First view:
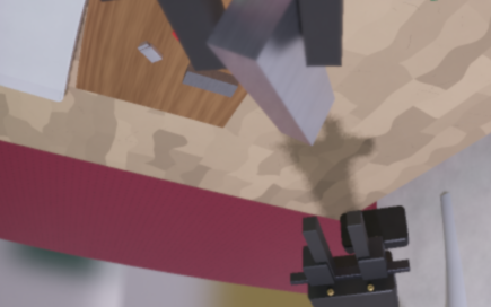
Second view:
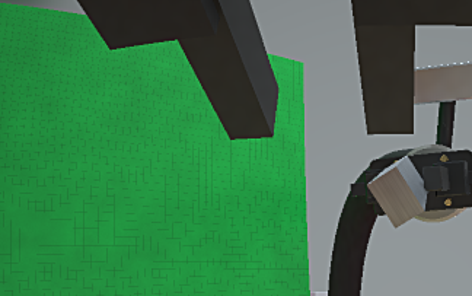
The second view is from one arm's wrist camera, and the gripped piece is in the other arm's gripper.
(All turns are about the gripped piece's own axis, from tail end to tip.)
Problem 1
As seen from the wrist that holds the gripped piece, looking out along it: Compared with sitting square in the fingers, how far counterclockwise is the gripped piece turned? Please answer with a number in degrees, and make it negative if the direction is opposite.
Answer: -25.6
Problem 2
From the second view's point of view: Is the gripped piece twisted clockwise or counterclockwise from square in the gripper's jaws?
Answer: counterclockwise
